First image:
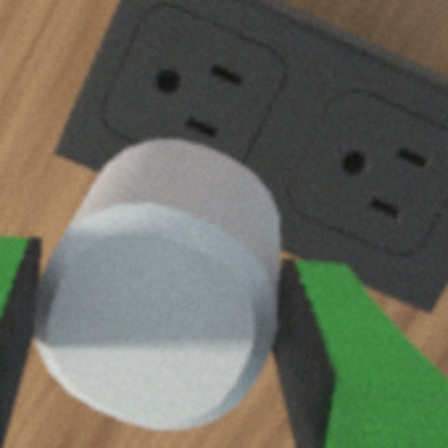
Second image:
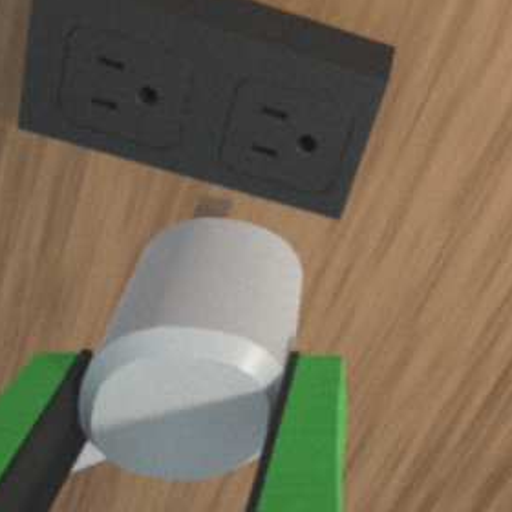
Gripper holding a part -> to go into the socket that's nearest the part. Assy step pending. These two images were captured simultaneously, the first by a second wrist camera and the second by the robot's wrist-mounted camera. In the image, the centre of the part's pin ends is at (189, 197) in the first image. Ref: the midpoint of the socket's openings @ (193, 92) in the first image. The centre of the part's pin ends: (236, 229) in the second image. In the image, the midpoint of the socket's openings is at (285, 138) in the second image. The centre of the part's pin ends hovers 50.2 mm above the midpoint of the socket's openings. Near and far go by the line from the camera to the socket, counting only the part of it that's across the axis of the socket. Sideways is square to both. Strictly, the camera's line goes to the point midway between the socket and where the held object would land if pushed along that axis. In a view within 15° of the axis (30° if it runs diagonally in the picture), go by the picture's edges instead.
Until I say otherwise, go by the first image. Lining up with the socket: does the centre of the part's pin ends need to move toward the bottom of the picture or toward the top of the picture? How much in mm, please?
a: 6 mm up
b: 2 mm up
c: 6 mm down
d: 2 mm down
a
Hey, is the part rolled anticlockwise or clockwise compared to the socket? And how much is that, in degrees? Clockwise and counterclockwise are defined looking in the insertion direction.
Anticlockwise, 2°
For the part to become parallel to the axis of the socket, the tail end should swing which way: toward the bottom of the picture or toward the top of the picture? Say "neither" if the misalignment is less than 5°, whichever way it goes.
neither
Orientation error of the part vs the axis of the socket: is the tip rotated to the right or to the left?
Right
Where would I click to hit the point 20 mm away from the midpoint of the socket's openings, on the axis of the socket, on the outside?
(196, 116)
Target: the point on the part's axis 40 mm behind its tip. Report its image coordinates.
(157, 305)
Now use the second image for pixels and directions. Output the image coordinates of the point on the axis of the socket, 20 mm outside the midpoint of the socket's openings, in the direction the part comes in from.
(267, 176)
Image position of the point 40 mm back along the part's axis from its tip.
(192, 383)
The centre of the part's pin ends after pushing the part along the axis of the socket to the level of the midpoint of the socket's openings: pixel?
(289, 119)
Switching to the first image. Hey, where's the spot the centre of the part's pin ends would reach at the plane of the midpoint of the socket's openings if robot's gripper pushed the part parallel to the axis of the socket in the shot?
(183, 119)
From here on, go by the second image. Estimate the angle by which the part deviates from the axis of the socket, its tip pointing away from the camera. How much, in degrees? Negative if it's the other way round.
4
